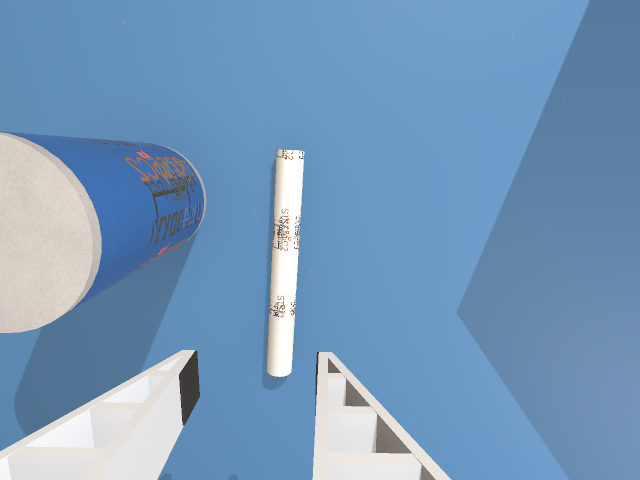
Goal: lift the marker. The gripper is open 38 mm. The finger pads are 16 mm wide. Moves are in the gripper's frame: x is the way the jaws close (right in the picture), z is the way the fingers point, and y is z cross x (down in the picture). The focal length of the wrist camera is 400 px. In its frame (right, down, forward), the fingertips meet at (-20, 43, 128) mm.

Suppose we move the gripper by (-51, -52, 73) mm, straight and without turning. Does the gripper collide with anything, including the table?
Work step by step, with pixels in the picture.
Path of the gripper's tip: (257, 374) to (173, 191)
Height above the table: 129 mm to 56 mm
After 43 mm, a finger hits the can at (89, 272).
Answer: Yes

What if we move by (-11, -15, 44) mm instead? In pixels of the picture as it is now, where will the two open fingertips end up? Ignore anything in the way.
(202, 285) and (292, 286)

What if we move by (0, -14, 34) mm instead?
(223, 296) and (319, 297)

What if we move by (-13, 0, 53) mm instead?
(207, 310) and (291, 312)

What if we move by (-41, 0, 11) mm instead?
(91, 355) and (198, 356)

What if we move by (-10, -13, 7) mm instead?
(172, 325) and (285, 326)

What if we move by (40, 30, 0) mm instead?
(323, 456) and (436, 458)

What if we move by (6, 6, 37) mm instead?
(241, 339) and (332, 340)

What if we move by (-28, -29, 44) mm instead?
(162, 252) and (253, 253)
